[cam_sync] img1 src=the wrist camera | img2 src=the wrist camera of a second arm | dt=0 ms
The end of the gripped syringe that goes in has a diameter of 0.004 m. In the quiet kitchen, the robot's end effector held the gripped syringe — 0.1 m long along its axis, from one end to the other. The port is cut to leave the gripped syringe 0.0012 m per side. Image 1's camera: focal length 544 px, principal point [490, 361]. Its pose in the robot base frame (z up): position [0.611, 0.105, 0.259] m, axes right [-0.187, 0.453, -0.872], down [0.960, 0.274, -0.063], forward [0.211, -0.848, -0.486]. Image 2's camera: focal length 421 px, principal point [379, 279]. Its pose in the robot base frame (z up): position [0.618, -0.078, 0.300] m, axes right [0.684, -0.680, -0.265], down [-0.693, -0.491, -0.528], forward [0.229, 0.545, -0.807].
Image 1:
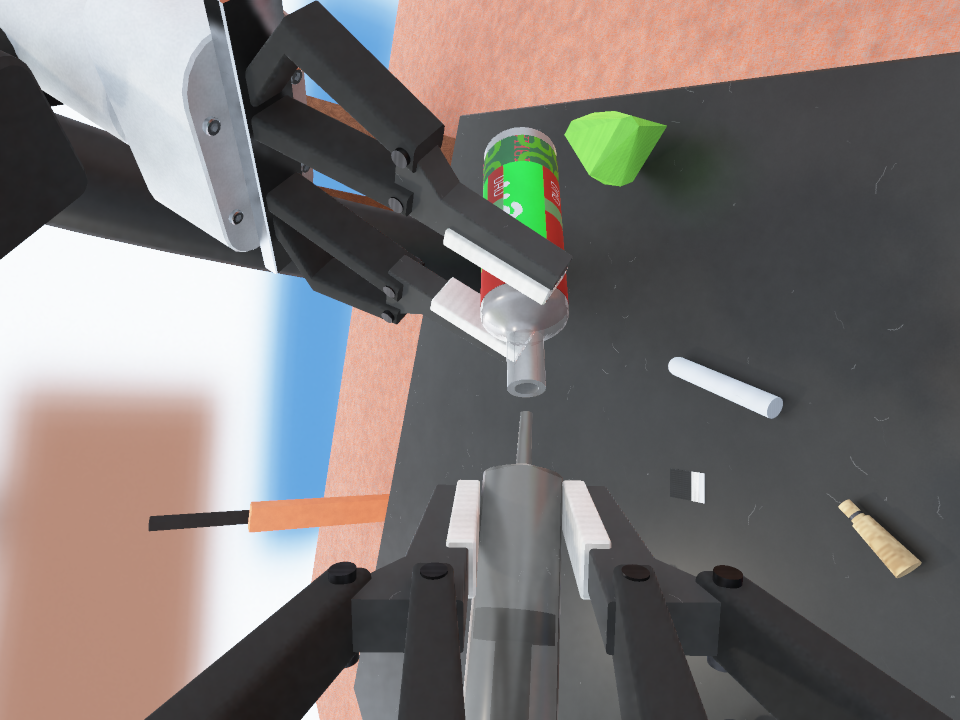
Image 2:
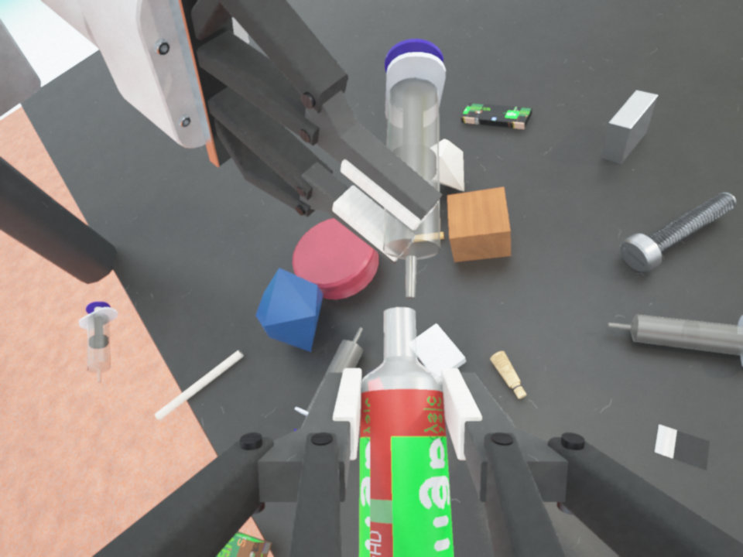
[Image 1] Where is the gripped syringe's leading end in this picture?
[526, 413]
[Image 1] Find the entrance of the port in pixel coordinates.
[526, 388]
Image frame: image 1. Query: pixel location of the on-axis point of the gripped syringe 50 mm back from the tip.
[514, 618]
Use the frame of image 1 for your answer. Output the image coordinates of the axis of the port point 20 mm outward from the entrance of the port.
[528, 460]
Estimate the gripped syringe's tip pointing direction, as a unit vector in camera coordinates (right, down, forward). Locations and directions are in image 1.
[0.08, -0.87, 0.48]
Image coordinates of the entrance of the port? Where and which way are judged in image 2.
[399, 312]
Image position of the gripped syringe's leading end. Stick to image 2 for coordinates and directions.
[410, 297]
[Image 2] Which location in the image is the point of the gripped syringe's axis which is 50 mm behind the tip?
[412, 169]
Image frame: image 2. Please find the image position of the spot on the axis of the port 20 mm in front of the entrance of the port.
[397, 257]
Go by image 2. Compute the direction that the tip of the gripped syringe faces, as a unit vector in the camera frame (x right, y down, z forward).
[-0.04, 0.95, -0.30]
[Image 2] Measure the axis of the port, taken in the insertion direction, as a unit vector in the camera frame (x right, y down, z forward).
[0.01, 0.93, -0.36]
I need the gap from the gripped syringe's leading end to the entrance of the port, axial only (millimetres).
5.3 mm
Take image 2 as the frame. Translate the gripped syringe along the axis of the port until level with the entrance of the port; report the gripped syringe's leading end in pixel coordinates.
[411, 312]
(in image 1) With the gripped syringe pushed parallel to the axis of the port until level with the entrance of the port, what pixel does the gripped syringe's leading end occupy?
[526, 395]
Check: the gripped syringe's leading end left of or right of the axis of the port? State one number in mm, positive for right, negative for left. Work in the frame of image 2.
3.9
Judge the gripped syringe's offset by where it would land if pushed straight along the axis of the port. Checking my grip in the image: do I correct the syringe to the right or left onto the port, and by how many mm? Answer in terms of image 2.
Left, 3.9 mm
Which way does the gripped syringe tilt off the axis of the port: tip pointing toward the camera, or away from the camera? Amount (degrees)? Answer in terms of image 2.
Away, 3.6 degrees
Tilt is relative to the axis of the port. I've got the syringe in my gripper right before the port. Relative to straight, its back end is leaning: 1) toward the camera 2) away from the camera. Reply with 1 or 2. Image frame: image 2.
1
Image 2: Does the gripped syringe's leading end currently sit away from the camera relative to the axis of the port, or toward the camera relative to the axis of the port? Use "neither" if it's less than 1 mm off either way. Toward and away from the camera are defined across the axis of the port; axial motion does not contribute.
Away
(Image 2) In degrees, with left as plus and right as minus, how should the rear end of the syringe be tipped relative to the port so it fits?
+2.9°
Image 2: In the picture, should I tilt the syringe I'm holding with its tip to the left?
No
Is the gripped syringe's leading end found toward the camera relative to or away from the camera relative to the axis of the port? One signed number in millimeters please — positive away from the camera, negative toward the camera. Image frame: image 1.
4.1
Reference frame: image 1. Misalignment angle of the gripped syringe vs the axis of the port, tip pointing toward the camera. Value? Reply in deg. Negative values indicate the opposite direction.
1.5
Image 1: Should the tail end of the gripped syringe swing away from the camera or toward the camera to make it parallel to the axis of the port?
Toward
